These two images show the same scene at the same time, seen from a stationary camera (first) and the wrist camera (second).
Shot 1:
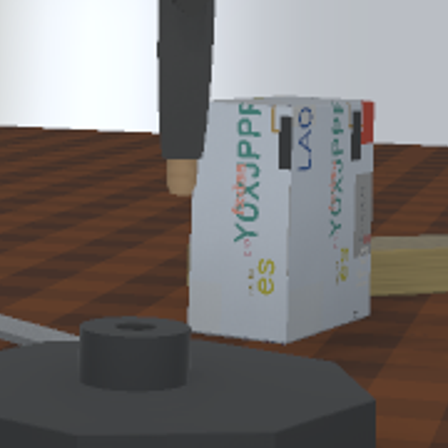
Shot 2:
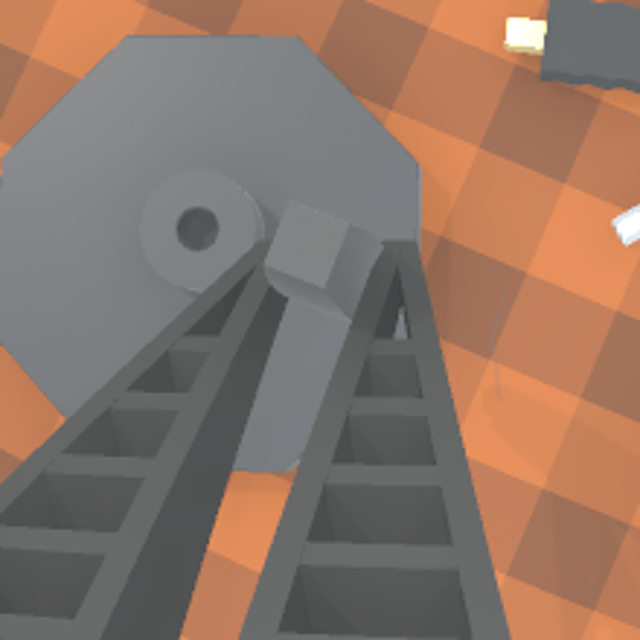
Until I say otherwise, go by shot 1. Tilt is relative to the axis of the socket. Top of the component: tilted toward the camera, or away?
Away
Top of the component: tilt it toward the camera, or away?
Toward
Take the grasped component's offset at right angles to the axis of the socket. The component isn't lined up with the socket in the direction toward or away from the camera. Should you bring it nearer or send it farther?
Nearer
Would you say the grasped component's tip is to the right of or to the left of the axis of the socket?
right
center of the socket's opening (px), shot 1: (135, 326)
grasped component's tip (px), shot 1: (181, 194)
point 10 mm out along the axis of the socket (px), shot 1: (137, 269)
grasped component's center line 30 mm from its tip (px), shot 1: (185, 41)
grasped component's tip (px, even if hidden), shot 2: (357, 294)
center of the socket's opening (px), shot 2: (197, 228)
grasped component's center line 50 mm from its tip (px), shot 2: (326, 263)
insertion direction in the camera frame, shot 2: [-0.08, 0.12, 0.99]
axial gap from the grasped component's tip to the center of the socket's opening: 20.2 mm
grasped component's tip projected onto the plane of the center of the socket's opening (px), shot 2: (371, 303)
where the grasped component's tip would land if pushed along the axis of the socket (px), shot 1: (177, 298)
